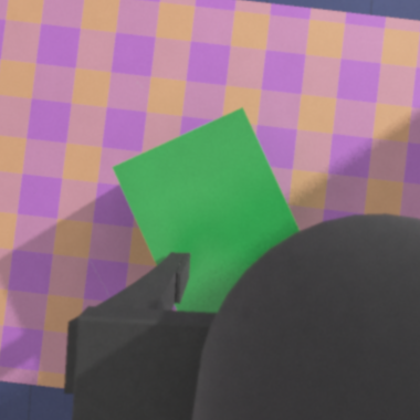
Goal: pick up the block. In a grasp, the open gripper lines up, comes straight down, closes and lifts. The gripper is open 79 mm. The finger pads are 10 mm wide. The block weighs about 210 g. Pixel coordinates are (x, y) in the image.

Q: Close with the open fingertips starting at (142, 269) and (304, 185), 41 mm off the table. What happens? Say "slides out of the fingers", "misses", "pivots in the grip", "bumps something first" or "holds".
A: holds
